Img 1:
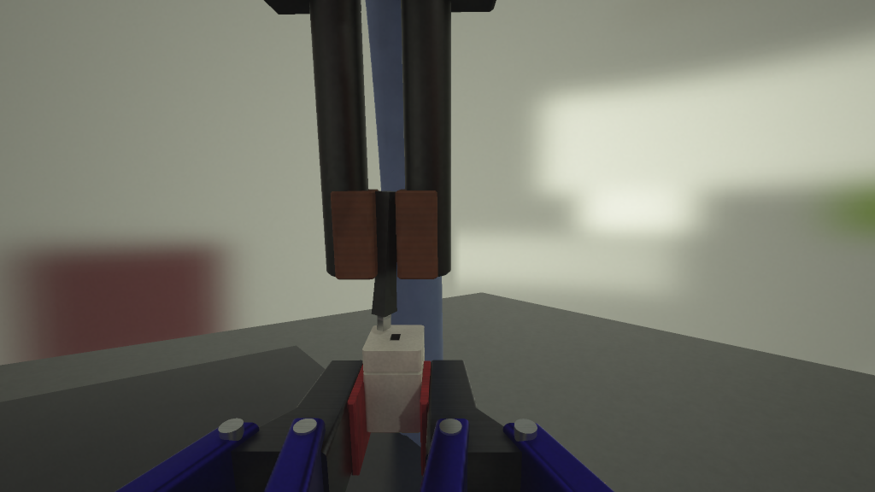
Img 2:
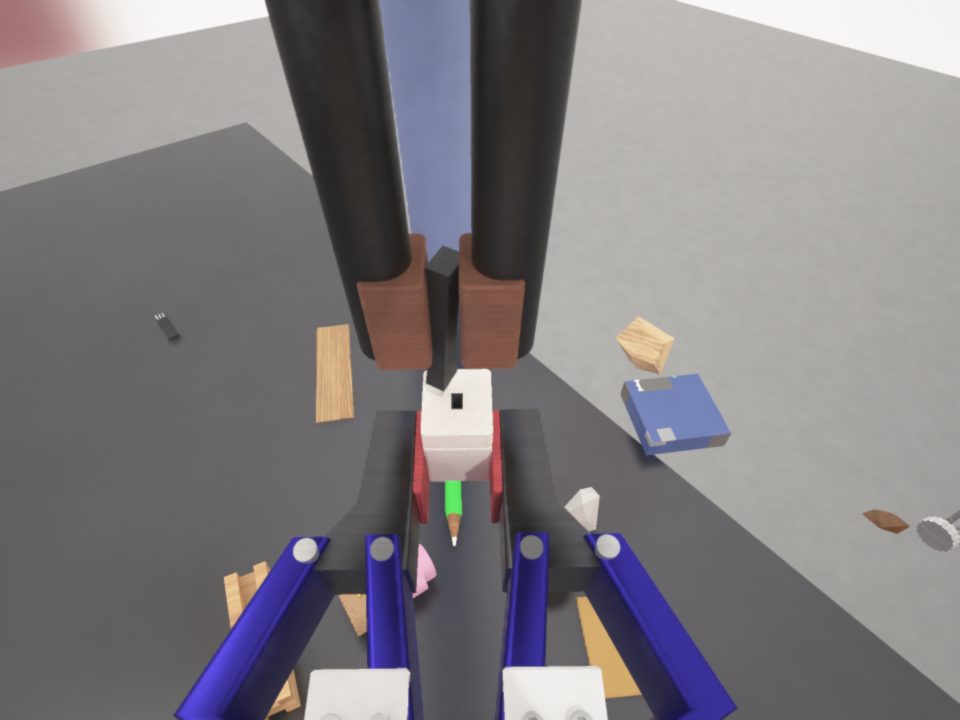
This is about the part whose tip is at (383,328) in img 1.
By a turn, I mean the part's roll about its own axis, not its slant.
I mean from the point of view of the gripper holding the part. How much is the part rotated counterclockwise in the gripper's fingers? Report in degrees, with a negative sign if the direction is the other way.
-27
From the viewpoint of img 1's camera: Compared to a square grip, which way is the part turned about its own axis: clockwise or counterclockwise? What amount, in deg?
27° clockwise
